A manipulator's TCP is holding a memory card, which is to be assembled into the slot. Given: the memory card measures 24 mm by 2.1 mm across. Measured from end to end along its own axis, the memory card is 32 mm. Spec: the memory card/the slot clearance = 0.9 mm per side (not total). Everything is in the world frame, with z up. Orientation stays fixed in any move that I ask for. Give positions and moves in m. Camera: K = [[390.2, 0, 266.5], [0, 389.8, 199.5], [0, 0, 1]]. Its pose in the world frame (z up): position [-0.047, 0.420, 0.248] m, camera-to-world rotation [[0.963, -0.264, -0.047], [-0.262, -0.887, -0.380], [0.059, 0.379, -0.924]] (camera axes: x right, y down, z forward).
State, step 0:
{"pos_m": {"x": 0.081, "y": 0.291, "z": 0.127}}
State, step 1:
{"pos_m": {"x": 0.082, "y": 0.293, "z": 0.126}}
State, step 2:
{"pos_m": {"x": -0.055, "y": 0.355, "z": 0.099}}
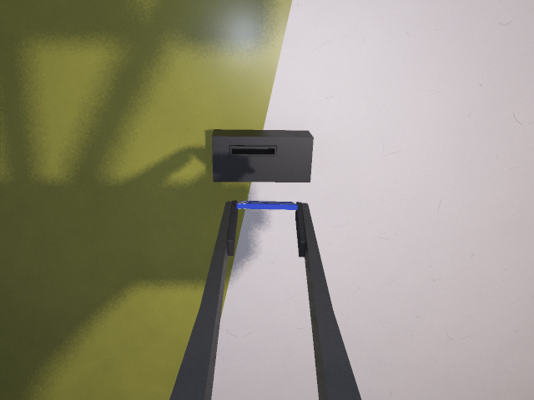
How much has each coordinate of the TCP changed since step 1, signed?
{"x": -0.137, "y": 0.062, "z": -0.027}
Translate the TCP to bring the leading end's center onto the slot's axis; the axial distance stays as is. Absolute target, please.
{"x": -0.057, "y": 0.366, "z": 0.099}
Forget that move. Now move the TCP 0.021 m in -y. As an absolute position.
{"x": -0.055, "y": 0.334, "z": 0.099}
